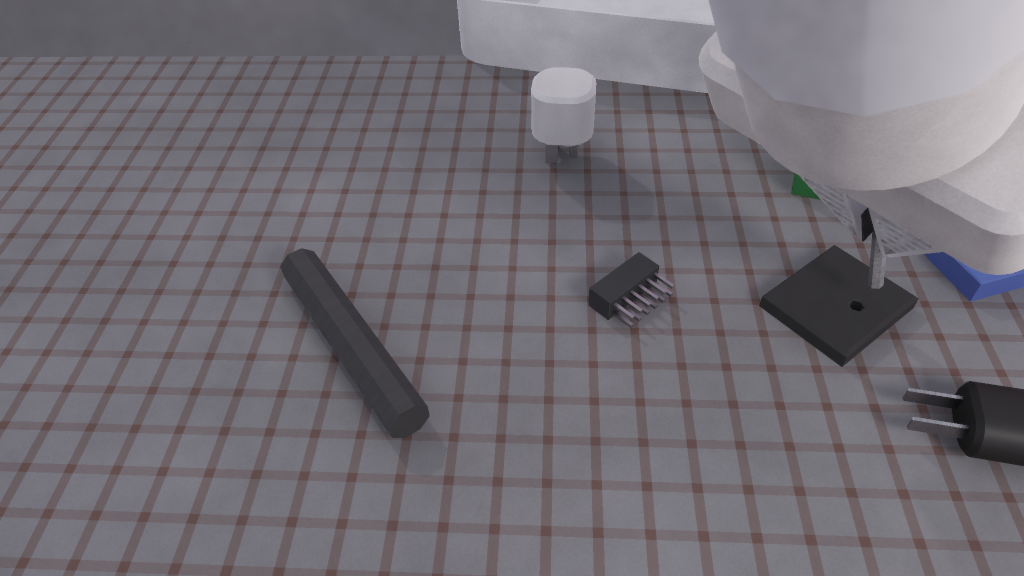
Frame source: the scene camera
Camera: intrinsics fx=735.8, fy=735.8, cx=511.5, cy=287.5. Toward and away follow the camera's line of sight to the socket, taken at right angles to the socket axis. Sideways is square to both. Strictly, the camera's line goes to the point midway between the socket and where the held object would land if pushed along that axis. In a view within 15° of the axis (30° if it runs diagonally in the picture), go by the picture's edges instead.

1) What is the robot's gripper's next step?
Swing the grasped bit's top 15.3° to the right and 4.8° nearer to the camera, pivoting on its lower end. Move the grasped bit 3.1 mm to the left and 3.3 mm nearer to the camera. Then slide it straight in.
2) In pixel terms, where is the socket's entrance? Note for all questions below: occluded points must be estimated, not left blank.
(856, 304)
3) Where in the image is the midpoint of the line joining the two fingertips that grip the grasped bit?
(877, 240)
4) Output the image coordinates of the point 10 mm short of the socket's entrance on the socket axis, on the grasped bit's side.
(864, 288)
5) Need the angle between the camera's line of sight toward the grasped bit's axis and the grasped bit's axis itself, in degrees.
53.9
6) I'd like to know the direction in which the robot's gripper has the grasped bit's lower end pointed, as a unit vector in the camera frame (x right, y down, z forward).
[0.20, 0.80, 0.56]
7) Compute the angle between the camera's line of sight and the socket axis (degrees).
45.9
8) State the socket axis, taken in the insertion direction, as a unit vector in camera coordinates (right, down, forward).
[0.03, 0.67, 0.74]
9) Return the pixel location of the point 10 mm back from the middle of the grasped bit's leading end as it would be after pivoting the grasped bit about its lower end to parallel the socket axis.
(883, 268)
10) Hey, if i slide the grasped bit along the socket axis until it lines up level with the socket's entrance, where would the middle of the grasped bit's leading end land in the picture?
(867, 302)
